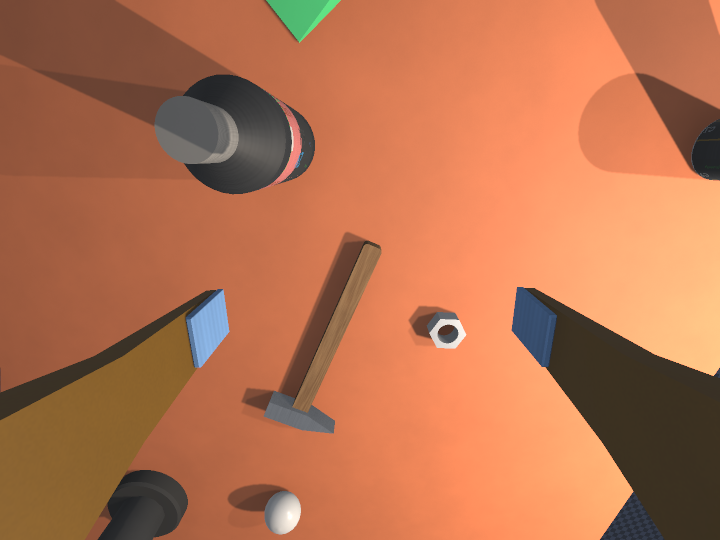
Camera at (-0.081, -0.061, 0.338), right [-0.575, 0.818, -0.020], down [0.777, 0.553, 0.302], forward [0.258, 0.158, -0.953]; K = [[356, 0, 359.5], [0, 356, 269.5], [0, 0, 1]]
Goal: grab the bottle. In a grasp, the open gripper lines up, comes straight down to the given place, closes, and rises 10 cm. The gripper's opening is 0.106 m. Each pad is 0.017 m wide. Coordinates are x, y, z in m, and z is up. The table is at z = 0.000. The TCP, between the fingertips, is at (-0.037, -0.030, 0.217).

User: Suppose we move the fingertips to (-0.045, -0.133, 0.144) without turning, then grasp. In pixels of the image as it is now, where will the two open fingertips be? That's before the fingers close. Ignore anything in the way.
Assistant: (110, 134) and (315, 131)

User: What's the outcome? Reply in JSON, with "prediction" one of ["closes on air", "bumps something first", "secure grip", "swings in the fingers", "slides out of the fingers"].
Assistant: {"prediction": "secure grip"}

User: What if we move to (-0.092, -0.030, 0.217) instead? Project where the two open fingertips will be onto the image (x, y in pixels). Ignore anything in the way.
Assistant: (305, 187) and (629, 183)

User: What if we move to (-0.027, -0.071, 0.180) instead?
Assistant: (168, 246) and (398, 244)

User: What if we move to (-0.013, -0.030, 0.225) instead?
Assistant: (187, 368) and (476, 368)

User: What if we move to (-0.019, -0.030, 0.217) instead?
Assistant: (204, 345) and (480, 345)

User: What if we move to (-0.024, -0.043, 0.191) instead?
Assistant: (207, 291) and (447, 290)

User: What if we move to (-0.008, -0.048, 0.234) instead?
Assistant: (121, 365) and (434, 365)

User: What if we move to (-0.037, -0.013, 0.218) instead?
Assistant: (265, 336) and (549, 335)

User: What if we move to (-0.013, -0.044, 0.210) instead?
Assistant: (172, 328) and (437, 327)
